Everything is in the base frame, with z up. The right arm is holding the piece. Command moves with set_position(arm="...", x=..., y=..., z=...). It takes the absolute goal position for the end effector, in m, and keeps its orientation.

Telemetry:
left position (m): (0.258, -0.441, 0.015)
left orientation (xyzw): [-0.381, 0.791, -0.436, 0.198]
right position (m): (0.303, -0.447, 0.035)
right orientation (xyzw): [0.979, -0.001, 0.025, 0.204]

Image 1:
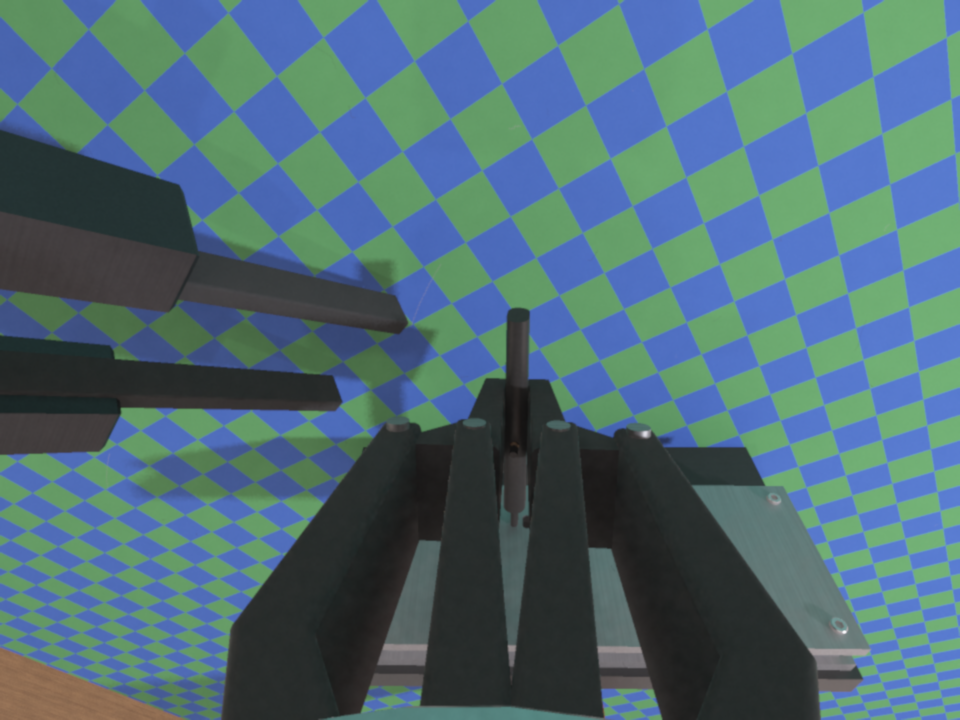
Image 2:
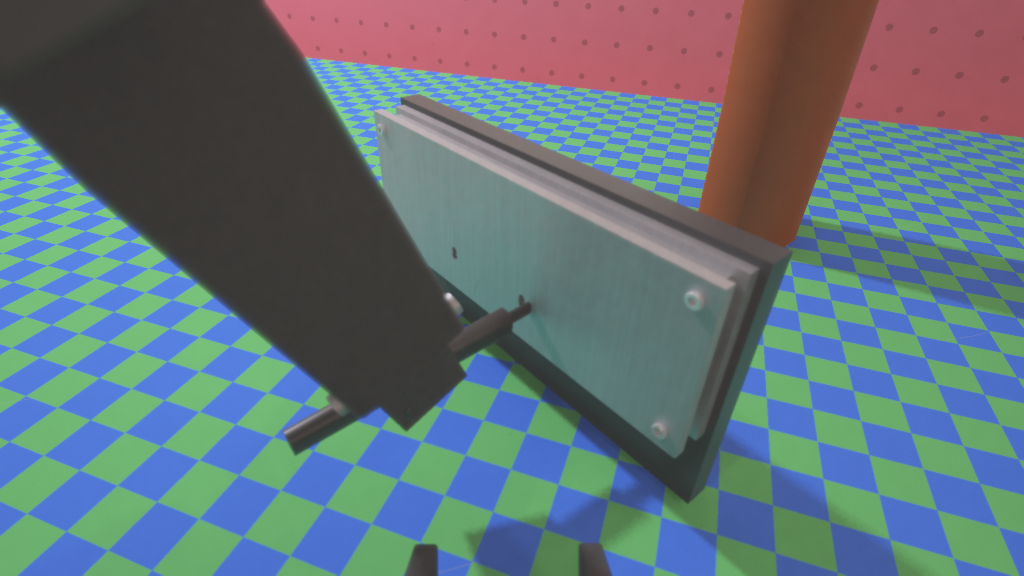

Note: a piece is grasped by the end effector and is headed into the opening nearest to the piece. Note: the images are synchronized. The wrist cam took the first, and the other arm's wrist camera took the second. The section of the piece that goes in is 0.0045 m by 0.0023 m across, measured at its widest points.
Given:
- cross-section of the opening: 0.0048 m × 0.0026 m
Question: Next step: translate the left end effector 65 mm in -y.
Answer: set_position(arm="left", x=0.258, y=-0.506, z=0.015)
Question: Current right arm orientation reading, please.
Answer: [0.979, -0.001, 0.025, 0.204]
